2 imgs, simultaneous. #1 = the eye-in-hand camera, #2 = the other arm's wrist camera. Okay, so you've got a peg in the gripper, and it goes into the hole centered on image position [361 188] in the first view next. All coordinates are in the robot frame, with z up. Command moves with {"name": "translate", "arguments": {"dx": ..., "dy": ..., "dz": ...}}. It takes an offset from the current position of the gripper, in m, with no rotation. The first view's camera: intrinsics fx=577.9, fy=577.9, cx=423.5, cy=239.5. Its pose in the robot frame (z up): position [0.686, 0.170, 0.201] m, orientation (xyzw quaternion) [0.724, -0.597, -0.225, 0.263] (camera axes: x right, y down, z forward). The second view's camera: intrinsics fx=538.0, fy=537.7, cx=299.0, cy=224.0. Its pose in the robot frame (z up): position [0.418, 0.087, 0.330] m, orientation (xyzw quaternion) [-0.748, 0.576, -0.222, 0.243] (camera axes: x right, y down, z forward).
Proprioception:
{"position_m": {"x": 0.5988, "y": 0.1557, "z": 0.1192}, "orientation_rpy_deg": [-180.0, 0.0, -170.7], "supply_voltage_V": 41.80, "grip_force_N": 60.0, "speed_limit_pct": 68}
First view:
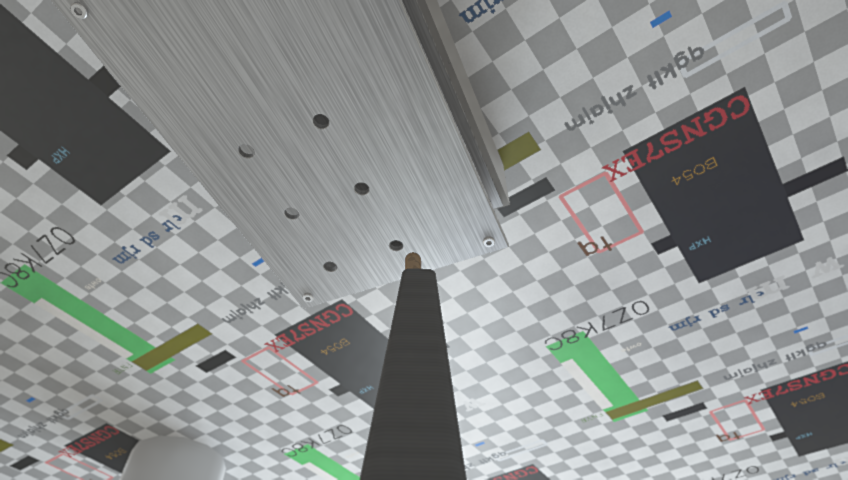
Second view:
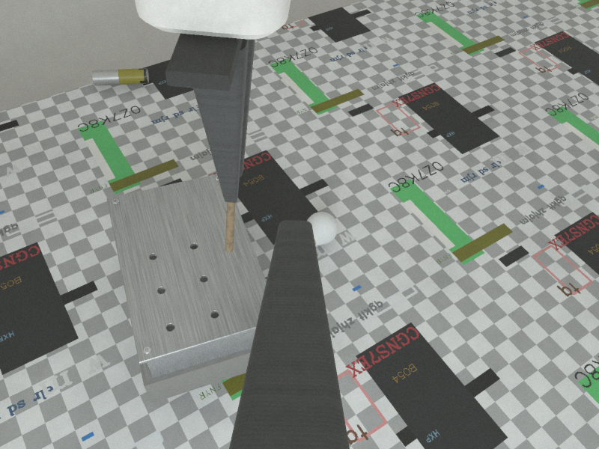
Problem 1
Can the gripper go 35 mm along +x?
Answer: {"name": "translate", "arguments": {"dx": 0.0350, "dy": 0.0000, "dz": 0.0000}}
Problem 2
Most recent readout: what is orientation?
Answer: [-180.0, 0.0, -170.7]
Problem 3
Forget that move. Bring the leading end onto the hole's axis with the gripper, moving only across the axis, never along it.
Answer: {"name": "translate", "arguments": {"dx": -0.0028, "dy": 0.0167, "dz": 0.0000}}
